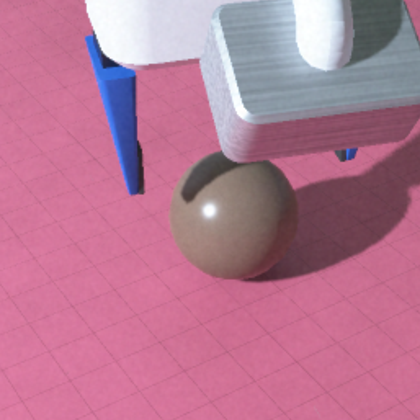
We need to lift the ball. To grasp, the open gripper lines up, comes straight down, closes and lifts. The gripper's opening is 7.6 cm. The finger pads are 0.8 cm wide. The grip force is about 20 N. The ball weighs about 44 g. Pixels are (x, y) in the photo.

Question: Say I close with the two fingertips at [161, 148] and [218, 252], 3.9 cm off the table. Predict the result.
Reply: It slips out as the fingers close.
